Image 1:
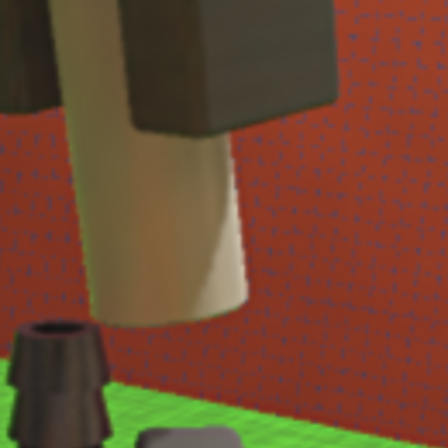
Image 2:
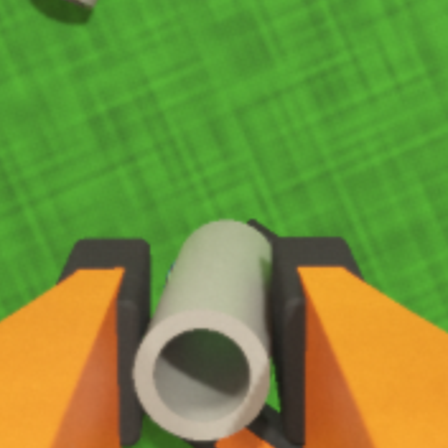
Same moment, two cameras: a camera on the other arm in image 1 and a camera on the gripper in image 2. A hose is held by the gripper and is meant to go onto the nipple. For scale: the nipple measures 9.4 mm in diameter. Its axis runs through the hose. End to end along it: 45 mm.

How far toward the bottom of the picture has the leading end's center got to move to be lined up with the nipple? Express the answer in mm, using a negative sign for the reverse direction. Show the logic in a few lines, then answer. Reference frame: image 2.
Leading end at (226, 268), nipple at (203, 338)
Gap along the axis ≈ 0.9 mm
Pushed straight on, it lands at (226, 267)
Its miss has a component of 70.4 px toward the top of the picture
Scale that way ≈ 7.21 px/mm
Offset = 70.4 / 7.21 = 9.8 mm
=> 9.8
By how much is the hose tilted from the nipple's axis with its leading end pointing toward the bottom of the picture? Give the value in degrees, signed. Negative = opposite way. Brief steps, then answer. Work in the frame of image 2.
Leading end at (226, 268)
30 mm back along its center line: (212, 332)
If it were straight, that would be at (230, 306)
The difference has a component of 26.2 px toward the bottom of the picture
At about 8.88 px/mm, that's 26.2 / 8.88 = 3.0 mm
Its back end leans asin(3.0 / 30) = 6° that way, so its leading end points toward the top of the picture
=> -6
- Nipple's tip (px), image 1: (58, 328)
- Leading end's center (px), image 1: (169, 307)
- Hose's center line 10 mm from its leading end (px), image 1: (155, 195)
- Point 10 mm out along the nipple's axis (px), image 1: (56, 212)
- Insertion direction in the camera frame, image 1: [0.02, 0.97, 0.24]
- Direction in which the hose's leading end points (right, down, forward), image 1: [0.14, 0.96, 0.24]
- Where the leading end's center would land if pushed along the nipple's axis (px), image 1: (169, 318)
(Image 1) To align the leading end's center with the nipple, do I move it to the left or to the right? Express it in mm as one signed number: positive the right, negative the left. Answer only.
-9.7
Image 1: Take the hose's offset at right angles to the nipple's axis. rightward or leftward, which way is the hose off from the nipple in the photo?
rightward
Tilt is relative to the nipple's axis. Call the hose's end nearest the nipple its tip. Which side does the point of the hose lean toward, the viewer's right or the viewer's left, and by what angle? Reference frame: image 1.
The viewer's right, 7°
